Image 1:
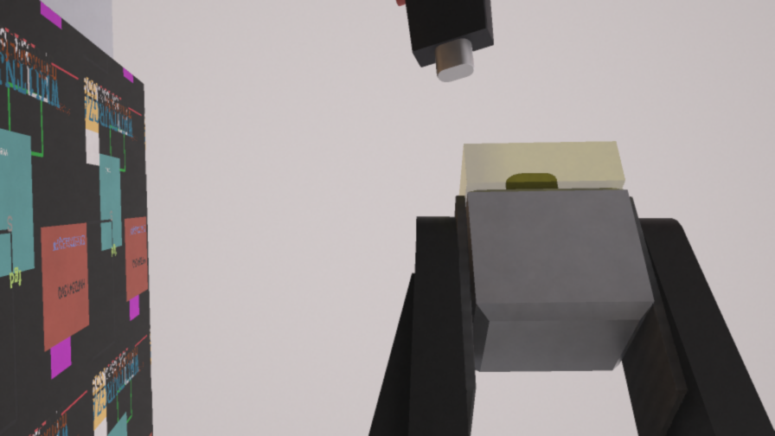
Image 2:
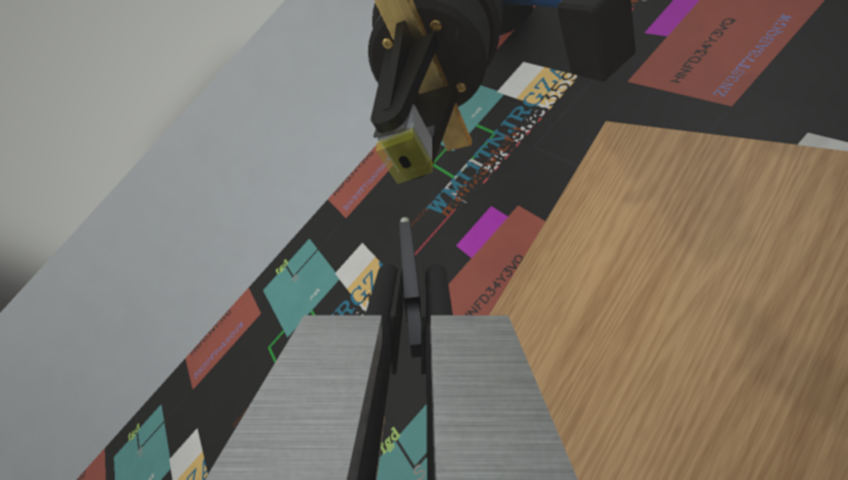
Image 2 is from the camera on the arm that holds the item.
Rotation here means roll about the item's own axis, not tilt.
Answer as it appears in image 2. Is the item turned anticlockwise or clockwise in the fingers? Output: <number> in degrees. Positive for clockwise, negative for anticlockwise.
-2
